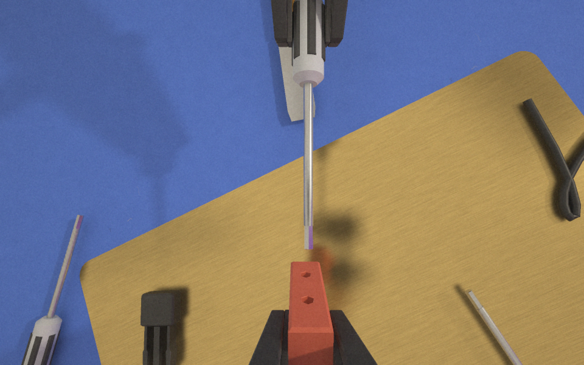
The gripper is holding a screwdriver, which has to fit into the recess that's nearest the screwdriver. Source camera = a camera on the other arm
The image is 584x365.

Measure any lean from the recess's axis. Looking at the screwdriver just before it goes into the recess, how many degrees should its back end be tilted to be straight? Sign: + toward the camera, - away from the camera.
+13°
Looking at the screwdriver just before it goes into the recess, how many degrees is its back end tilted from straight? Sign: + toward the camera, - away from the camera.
-13°
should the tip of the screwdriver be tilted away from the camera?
yes
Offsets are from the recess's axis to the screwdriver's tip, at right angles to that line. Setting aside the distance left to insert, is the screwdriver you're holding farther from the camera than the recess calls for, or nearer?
Farther
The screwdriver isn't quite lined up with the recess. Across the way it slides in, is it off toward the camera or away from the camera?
away
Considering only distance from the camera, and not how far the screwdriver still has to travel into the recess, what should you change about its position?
Move it closer to the camera
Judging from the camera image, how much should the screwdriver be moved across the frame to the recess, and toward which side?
1 mm toward the left
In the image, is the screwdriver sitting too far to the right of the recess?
Yes
